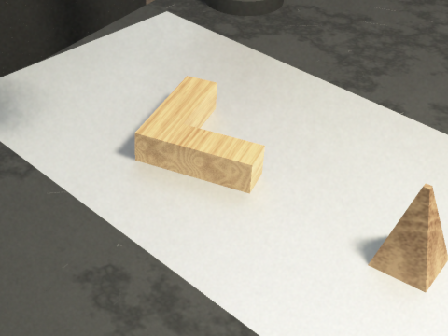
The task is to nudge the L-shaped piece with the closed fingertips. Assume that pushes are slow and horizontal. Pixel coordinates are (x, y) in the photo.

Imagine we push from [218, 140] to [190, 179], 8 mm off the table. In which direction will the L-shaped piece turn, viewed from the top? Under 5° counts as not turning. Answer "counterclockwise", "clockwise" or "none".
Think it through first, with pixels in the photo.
In the photo, it goes mostly down.
The center of mass is at [192, 134]. Projected to the push's height, it's at [191, 140].
The push's line passes right of the center of mass.
Pushing down, right of the center of mass, turns it clockwise.
Answer: clockwise
